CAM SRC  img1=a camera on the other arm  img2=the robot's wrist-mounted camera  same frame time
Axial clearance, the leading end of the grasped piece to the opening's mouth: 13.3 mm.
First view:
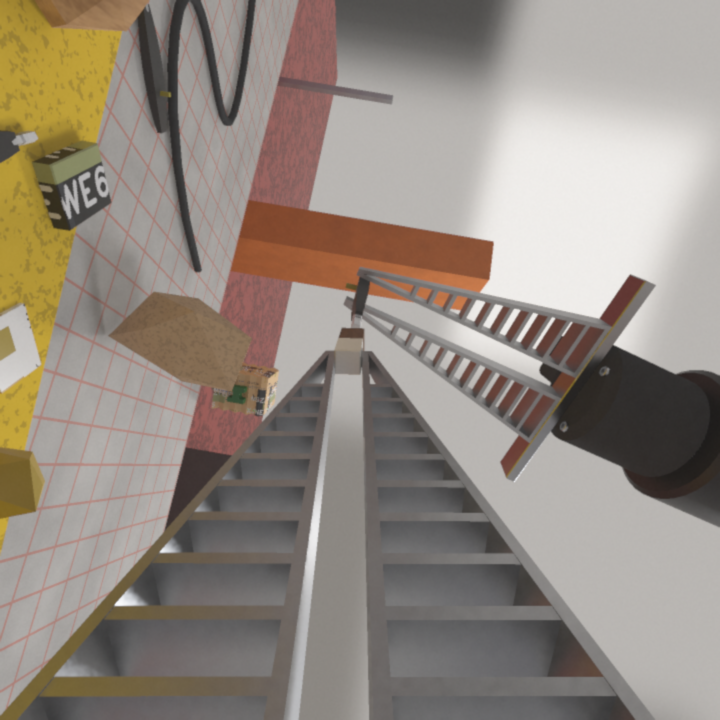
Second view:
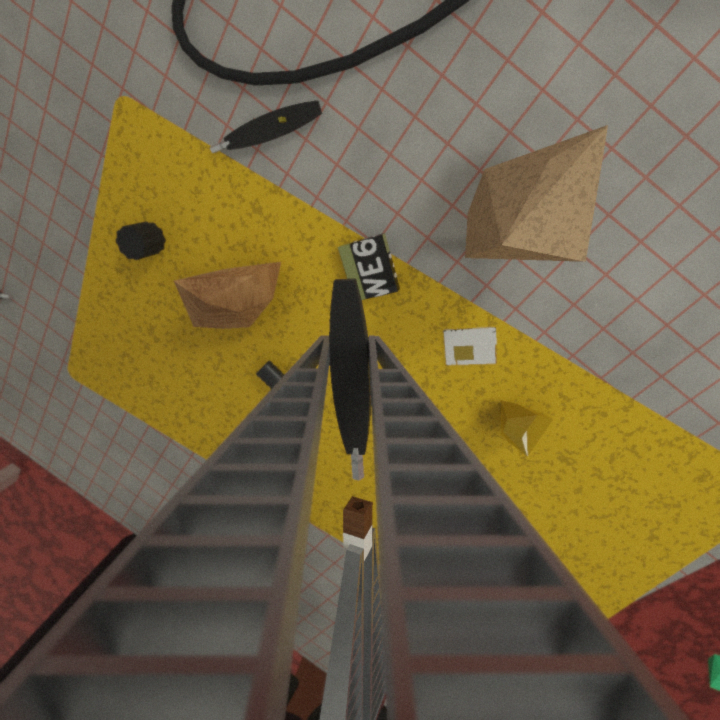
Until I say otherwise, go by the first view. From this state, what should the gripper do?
Swing the grasped piece's tail end 4° to the far side, pivoting on its tip. Turn it 13° clockwise, as seen from its tail end. Then slide it straight in.

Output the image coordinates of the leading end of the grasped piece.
[355, 328]

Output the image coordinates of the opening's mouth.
[353, 338]

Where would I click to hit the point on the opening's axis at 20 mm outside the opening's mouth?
[356, 323]

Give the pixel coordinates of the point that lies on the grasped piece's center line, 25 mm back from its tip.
[359, 307]

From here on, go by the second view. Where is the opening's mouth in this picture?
[358, 505]

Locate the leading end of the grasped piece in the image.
[358, 477]

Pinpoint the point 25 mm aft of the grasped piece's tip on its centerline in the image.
[354, 418]

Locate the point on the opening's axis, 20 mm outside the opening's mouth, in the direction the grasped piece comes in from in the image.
[358, 462]

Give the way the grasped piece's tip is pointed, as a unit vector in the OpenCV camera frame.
[0.05, 0.93, 0.37]

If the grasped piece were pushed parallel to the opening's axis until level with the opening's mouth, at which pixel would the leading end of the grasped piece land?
[357, 505]

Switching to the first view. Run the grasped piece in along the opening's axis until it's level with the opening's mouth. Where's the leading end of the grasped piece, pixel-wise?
[353, 338]
